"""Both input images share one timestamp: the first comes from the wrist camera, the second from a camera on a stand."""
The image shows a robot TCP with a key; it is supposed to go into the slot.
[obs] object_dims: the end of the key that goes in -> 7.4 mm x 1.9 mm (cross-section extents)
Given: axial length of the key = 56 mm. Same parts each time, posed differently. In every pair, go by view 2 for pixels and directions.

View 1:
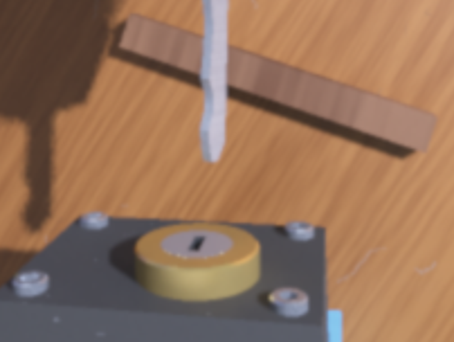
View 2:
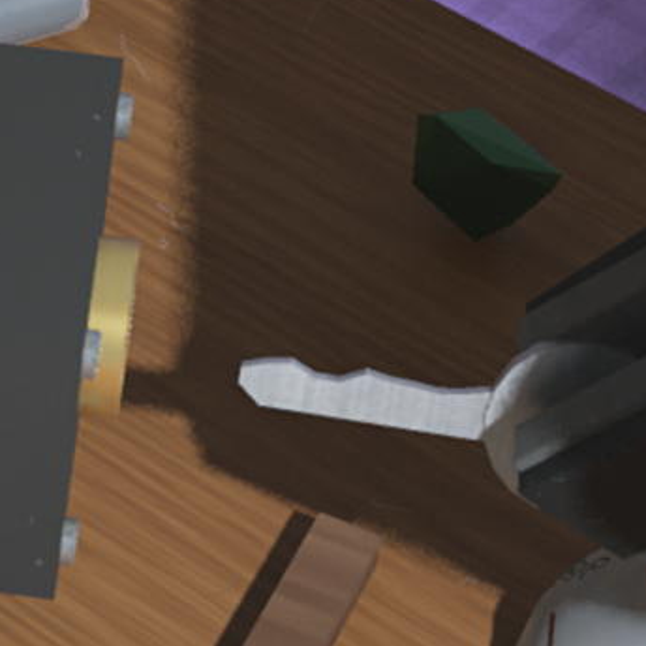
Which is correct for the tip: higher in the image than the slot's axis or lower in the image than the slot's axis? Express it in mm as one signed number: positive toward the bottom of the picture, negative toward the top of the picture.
+3.7
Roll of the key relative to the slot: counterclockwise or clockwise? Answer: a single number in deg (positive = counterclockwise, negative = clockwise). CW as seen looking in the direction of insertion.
-20
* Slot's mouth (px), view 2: (129, 328)

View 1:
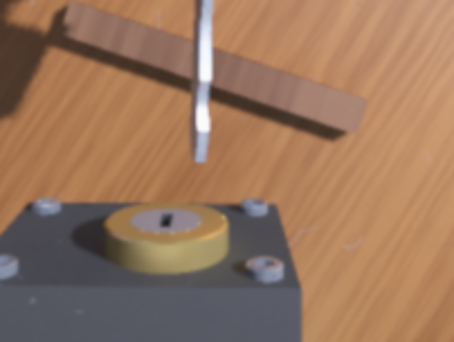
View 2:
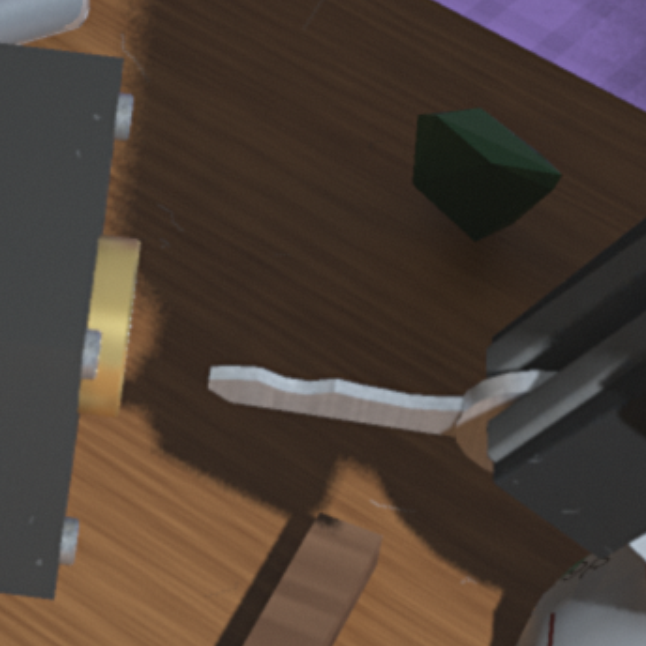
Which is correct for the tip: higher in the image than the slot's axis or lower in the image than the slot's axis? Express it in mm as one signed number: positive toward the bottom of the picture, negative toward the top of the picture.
+4.9
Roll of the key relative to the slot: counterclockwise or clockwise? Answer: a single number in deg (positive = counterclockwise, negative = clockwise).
+16
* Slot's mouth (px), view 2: (129, 328)

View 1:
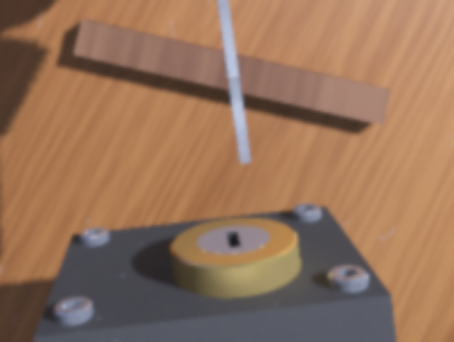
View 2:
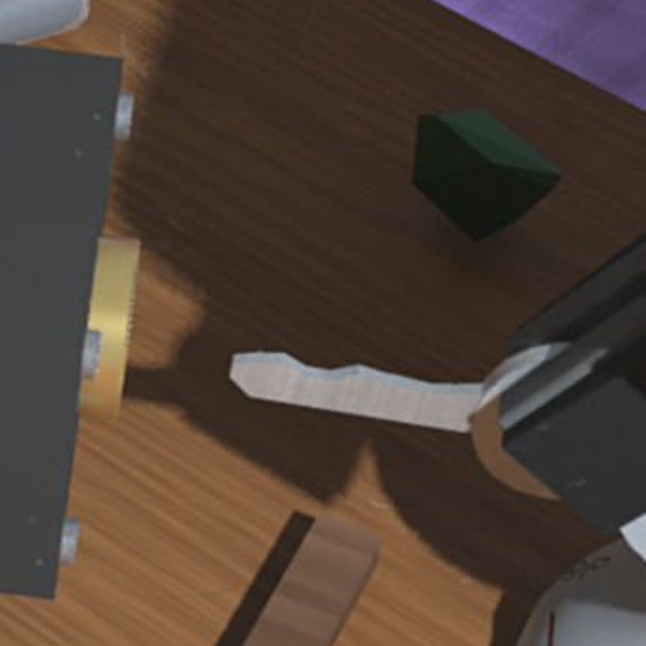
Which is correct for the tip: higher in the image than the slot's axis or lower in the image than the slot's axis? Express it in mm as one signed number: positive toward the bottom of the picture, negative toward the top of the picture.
+3.1
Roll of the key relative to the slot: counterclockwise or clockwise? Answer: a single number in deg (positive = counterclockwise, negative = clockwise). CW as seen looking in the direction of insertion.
-3
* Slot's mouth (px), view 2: (129, 328)
